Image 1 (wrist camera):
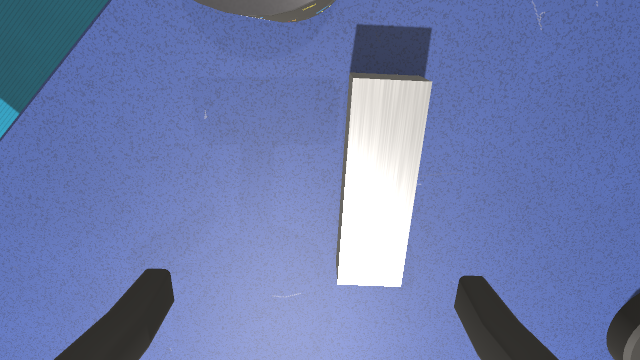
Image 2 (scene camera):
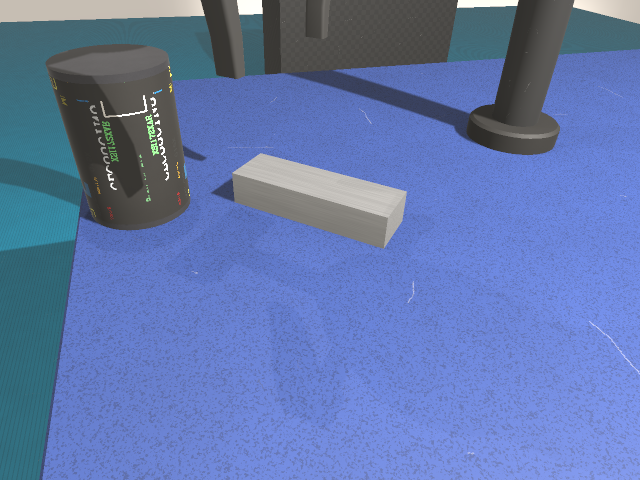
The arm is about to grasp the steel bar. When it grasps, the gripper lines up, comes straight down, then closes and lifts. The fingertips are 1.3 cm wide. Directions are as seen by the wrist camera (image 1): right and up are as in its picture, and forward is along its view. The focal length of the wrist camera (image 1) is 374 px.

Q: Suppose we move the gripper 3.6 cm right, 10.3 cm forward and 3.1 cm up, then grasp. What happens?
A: It's held firmly, and lifts cleanly.
